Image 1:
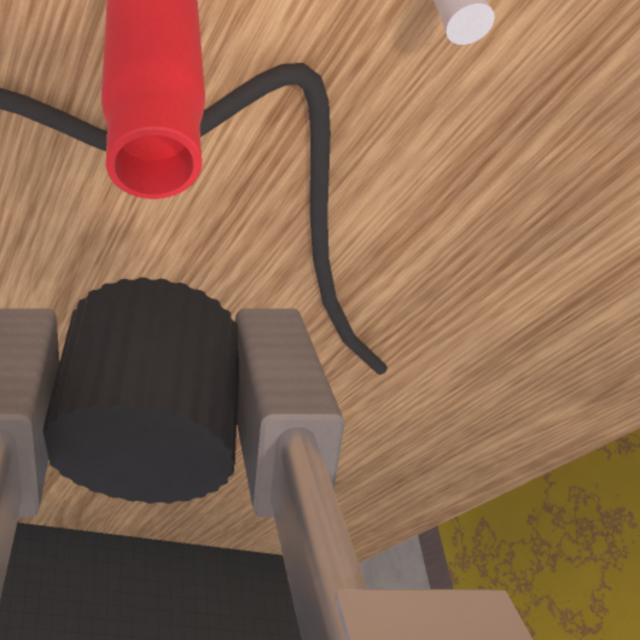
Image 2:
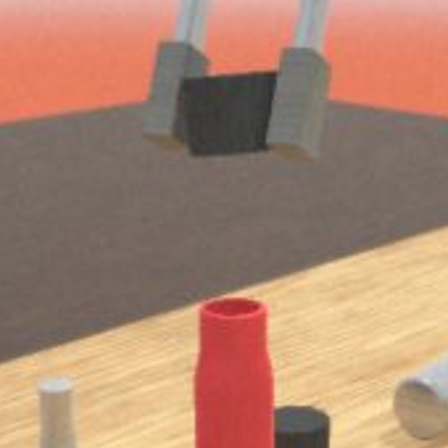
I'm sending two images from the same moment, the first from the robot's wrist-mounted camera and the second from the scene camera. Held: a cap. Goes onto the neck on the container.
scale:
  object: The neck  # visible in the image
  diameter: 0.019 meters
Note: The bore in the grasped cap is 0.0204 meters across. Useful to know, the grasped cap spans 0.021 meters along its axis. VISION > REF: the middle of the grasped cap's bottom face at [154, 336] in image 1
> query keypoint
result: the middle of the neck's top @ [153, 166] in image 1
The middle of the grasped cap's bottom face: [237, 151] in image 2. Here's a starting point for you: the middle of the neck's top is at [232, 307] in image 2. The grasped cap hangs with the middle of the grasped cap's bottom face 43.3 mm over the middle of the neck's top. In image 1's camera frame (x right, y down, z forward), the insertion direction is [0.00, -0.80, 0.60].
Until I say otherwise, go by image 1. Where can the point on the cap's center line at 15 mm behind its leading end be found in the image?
[142, 419]
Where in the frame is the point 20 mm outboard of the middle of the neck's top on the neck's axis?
[154, 242]
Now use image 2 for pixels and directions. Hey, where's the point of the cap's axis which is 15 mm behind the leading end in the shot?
[232, 96]
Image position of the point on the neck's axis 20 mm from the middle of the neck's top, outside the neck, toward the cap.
[232, 237]
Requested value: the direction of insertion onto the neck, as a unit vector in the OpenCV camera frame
[-0.01, 0.98, 0.22]
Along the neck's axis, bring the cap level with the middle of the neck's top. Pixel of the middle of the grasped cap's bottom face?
[239, 302]
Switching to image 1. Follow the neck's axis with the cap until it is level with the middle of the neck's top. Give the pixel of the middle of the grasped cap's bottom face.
[152, 147]
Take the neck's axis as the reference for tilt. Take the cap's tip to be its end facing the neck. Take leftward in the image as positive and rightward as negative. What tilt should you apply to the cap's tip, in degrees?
7.1°
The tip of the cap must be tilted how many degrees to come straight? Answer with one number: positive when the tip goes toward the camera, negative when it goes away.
+4.7°
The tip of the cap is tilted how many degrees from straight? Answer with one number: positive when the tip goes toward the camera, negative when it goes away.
-4.7°
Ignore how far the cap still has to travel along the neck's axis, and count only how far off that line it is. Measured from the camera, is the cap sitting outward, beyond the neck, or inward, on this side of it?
Inward
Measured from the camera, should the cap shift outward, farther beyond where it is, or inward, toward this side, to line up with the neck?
Outward
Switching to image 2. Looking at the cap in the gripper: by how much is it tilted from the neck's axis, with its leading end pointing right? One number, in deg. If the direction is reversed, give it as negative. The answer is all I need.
4.6
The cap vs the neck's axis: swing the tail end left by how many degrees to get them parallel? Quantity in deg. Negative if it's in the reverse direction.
-4.6
